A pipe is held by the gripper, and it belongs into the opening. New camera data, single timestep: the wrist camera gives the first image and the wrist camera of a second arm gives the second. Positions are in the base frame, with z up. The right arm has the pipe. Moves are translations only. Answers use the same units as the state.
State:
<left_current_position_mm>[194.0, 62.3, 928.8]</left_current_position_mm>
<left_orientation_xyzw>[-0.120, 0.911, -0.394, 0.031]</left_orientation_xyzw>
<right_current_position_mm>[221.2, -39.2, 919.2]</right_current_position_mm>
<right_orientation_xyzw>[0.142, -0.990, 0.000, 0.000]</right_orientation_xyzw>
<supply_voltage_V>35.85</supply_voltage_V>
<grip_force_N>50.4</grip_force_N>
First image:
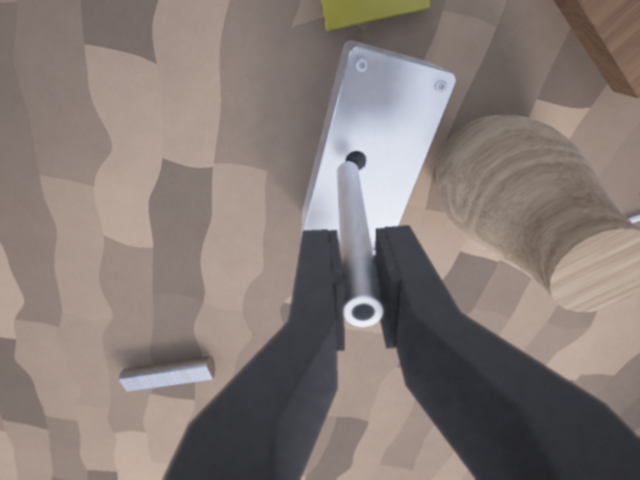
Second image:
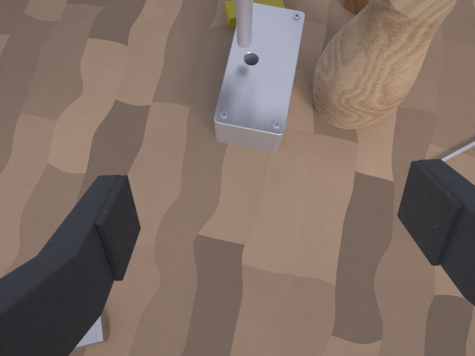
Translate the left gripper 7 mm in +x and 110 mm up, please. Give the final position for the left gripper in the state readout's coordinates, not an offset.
[201.0, 62.3, 1038.8]

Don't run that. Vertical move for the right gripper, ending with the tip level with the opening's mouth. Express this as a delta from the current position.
[0.0, 0.0, -14.7]
